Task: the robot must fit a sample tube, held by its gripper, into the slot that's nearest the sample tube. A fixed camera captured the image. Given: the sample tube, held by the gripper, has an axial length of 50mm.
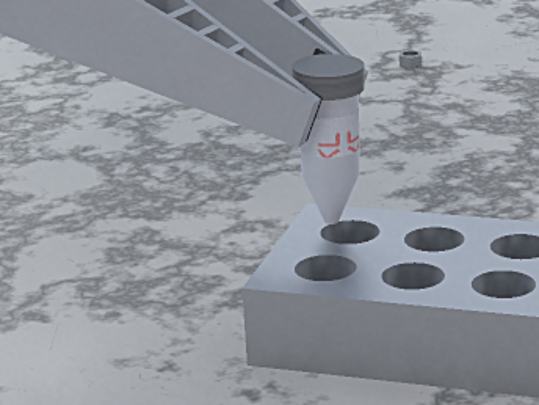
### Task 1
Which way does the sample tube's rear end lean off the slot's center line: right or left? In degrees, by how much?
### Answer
right, 1°

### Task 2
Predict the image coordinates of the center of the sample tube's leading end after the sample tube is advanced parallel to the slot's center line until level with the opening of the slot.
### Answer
(331, 228)

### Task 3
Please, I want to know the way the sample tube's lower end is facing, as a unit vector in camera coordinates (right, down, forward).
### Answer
[0.03, 0.88, 0.48]

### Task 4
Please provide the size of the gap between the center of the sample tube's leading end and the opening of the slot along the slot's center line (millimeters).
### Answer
2.2 mm

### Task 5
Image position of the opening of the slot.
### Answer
(350, 232)

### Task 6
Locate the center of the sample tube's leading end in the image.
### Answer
(331, 221)

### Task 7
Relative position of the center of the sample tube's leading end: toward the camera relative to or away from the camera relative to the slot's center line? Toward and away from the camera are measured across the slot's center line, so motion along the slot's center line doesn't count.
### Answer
away

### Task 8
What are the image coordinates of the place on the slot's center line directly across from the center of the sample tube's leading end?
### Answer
(349, 225)

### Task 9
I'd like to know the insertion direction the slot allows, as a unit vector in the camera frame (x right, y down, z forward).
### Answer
[0.05, 0.88, 0.47]

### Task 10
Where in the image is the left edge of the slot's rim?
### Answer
(320, 233)

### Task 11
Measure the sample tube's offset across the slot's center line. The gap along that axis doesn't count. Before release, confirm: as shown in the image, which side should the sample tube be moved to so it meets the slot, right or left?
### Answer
Right

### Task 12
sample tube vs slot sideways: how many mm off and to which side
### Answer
5.5 mm, left
